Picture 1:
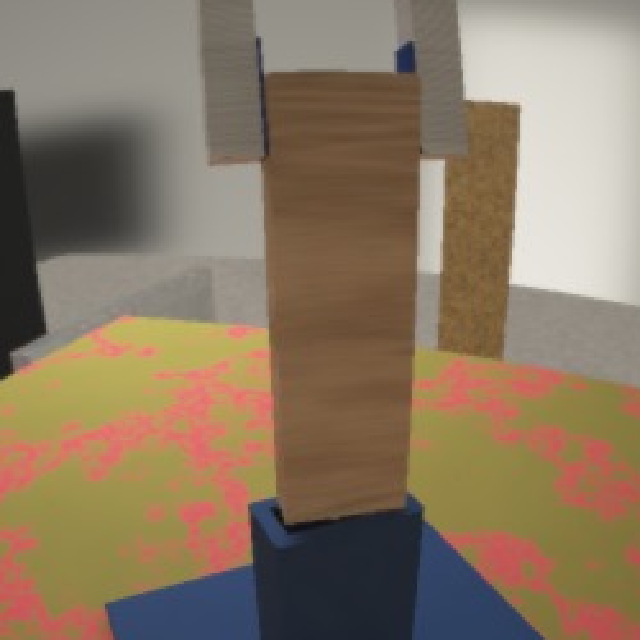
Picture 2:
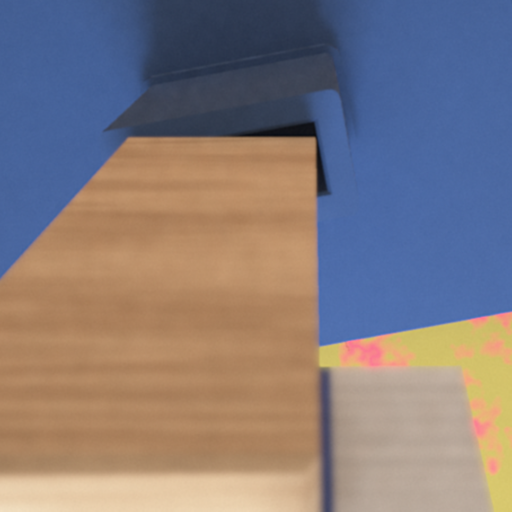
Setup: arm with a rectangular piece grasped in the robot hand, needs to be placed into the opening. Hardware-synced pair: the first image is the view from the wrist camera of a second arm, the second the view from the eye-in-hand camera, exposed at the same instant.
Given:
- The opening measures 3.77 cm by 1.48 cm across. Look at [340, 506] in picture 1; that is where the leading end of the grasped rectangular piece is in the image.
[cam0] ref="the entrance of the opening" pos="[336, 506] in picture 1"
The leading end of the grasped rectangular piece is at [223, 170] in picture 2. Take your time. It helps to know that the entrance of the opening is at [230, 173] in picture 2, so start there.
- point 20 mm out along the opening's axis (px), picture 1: [336, 449]
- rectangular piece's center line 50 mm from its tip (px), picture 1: [341, 353]
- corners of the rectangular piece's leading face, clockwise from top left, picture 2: [136, 142], [309, 141], [309, 199], [138, 199]
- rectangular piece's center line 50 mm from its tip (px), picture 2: [195, 246]
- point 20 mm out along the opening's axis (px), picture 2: [221, 199]
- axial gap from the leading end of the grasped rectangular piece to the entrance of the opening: 0.2 mm
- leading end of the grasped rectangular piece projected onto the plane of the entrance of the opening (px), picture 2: [223, 170]
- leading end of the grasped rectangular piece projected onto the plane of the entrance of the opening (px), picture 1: [340, 506]

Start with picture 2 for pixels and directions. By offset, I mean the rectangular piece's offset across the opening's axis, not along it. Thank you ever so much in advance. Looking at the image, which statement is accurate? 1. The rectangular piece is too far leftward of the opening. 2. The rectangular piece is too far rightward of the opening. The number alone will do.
1

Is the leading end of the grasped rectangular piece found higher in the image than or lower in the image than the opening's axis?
higher

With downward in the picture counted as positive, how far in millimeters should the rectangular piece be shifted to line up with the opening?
+0.7 mm

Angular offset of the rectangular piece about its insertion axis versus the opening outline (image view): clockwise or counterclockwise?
clockwise

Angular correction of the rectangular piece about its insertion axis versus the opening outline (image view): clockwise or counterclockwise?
counterclockwise

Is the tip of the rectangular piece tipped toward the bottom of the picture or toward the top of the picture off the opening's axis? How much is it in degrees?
0 degrees

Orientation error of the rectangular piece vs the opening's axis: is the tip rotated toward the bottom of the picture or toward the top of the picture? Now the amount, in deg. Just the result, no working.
0 degrees

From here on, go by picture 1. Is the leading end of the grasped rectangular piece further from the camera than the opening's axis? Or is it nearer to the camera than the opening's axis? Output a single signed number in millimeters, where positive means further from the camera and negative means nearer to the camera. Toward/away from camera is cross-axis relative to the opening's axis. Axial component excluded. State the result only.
-0.3

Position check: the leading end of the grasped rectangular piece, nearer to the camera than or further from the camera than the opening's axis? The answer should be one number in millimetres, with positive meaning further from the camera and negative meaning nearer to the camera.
-0.3
